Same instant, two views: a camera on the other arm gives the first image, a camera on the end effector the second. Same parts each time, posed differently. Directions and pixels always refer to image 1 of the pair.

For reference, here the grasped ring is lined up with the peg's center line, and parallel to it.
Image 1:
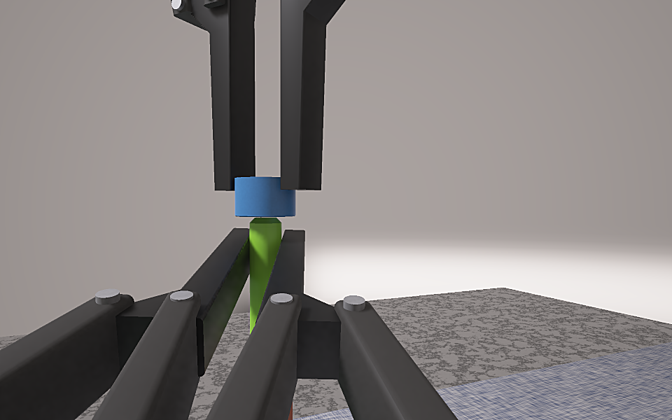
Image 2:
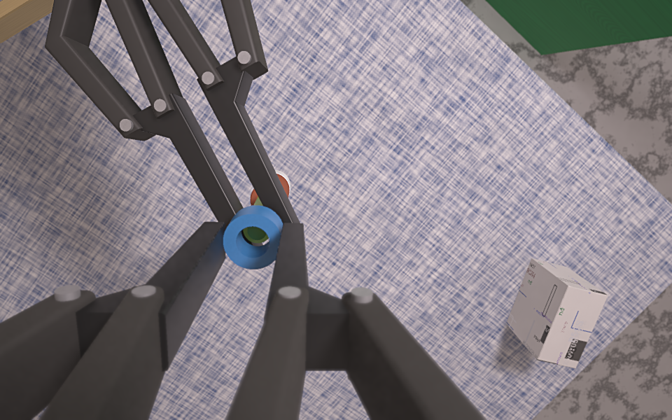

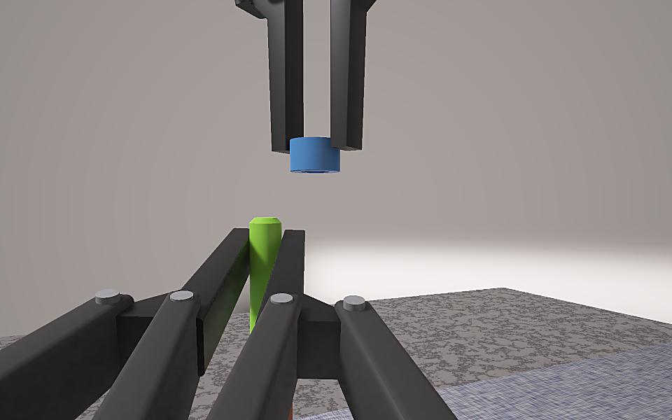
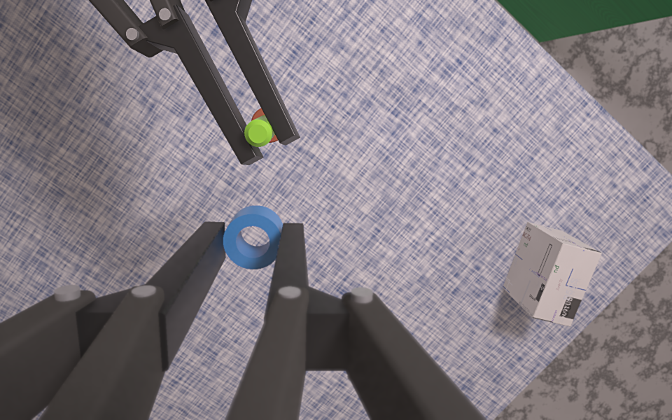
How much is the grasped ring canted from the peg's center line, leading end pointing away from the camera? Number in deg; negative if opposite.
0
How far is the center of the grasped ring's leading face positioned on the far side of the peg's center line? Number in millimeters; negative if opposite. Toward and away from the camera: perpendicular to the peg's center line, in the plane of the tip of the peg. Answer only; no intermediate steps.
28
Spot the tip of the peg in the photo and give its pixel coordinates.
(265, 217)
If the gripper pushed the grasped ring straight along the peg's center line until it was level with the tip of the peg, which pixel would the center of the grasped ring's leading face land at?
(315, 214)

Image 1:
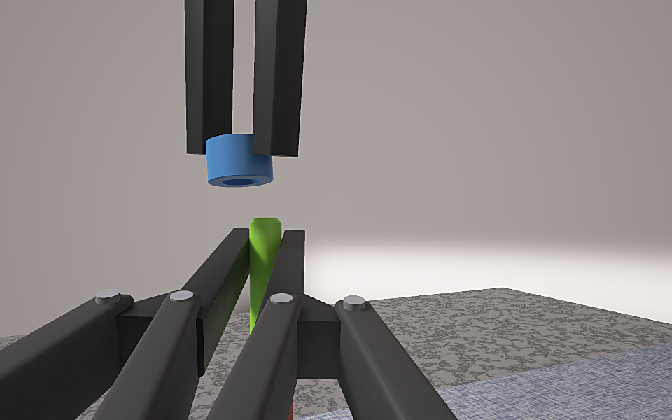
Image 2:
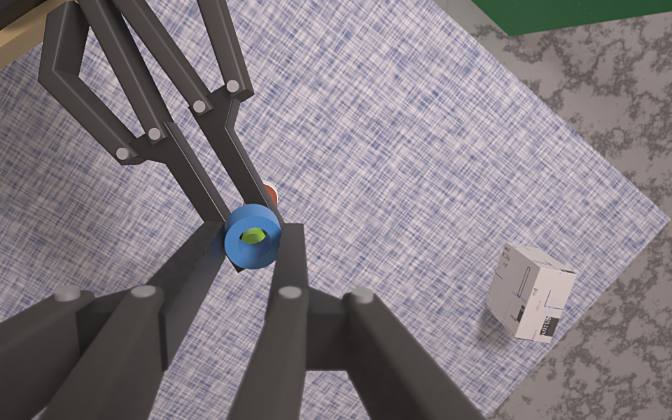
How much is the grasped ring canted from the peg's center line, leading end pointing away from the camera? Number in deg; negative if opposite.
-8
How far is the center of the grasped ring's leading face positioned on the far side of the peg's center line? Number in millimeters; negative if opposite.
-8
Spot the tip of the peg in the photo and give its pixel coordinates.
(265, 217)
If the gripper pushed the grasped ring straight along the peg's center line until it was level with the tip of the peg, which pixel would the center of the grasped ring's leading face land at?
(241, 218)

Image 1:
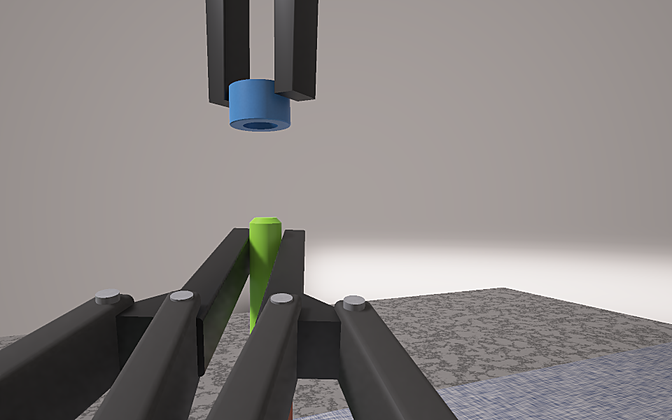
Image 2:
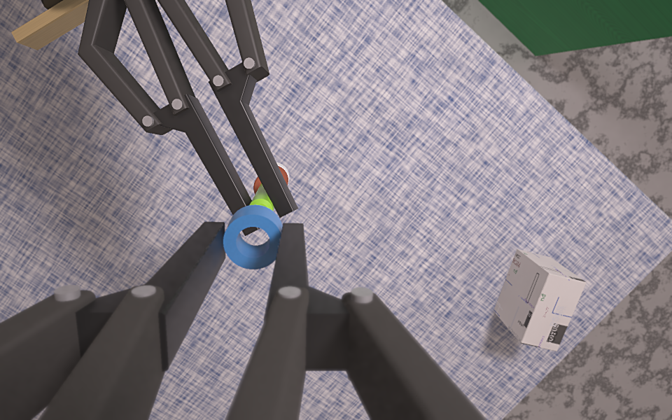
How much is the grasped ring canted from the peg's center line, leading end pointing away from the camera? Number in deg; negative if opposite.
-3
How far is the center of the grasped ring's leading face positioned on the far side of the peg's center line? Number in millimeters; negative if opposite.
0
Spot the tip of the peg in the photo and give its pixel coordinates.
(265, 217)
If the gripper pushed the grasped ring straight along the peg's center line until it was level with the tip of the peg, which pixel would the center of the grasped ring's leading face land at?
(260, 217)
